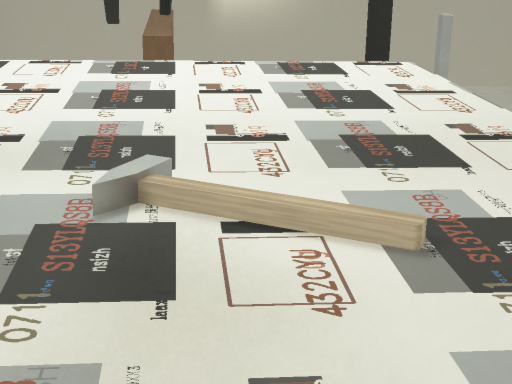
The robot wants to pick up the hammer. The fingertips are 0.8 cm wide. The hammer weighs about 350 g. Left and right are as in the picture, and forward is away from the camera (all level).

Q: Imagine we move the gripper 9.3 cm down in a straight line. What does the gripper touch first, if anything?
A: Nothing
